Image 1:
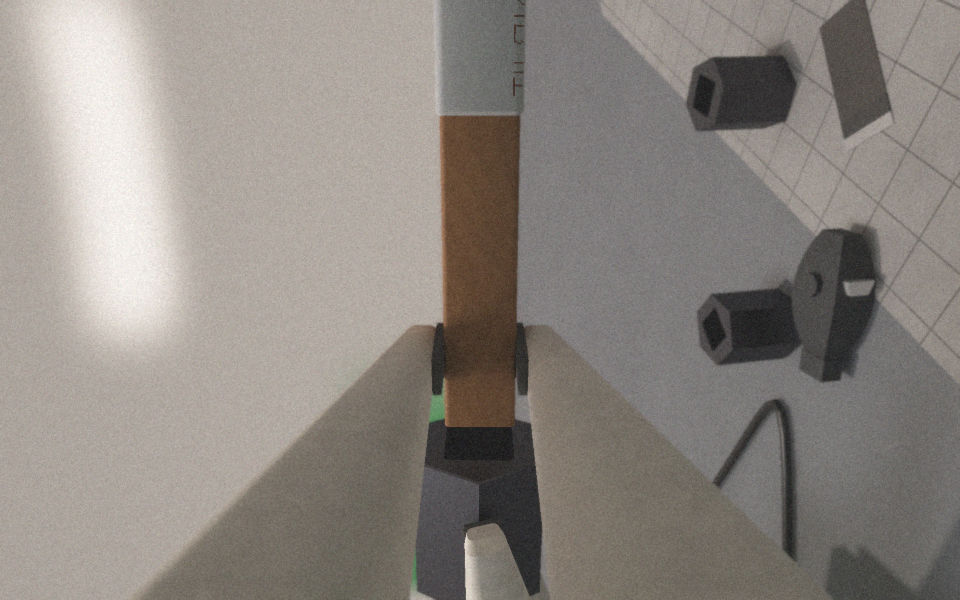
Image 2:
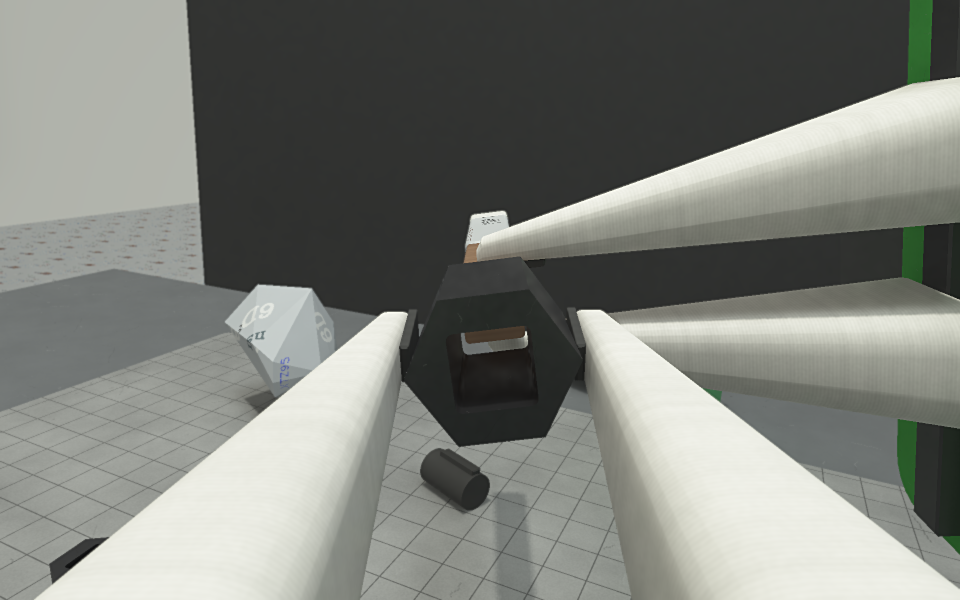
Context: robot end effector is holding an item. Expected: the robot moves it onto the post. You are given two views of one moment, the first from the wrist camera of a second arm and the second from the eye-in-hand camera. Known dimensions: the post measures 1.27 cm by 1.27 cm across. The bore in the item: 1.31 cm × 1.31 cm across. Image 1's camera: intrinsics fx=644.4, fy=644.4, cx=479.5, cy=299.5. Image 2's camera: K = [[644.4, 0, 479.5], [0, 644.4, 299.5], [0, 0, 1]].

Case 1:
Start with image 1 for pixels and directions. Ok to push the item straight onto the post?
Yes. It's lined up and straight, so push it straight on.
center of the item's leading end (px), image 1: [479, 441]
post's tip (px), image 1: [480, 410]
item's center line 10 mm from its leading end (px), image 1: [478, 486]
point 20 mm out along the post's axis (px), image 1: [480, 501]
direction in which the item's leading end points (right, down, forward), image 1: [0.01, -0.95, -0.30]
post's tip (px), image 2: [492, 311]
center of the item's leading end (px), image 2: [492, 320]
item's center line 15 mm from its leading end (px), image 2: [492, 342]
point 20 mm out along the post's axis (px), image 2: [492, 341]
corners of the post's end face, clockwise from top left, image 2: [457, 286], [518, 278], [525, 337], [465, 344]
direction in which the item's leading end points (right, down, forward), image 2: [0.02, -0.24, 0.97]
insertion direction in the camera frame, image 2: [0.01, -0.24, 0.97]
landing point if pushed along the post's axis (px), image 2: [491, 311]
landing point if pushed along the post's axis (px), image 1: [479, 410]
